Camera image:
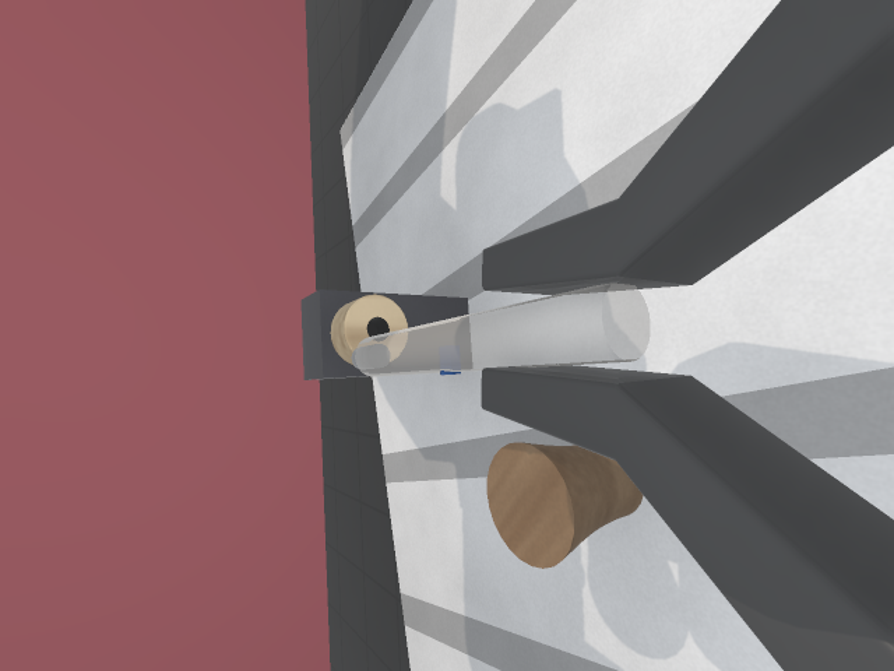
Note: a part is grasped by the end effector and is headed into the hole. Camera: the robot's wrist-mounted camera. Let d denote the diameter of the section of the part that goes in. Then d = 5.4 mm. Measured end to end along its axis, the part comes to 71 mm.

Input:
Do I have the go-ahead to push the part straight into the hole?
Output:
Not yet. Shift the part 6.1 mm up in the image and 6.2 mm away from the camera. Then push it straight in.
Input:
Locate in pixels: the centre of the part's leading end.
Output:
(361, 358)
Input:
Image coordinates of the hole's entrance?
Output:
(378, 329)
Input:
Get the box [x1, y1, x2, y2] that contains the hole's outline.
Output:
[367, 317, 388, 340]
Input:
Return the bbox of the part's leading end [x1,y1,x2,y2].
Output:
[351, 347, 372, 369]
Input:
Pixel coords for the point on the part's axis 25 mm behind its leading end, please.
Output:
(415, 350)
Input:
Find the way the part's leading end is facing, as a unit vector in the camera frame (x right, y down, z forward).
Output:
[-0.57, 0.10, 0.81]
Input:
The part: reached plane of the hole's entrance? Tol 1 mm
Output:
Yes
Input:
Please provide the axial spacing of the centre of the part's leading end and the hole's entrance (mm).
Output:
0.2 mm
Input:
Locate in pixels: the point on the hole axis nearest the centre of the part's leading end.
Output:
(378, 329)
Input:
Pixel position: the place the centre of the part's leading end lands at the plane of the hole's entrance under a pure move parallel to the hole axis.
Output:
(361, 358)
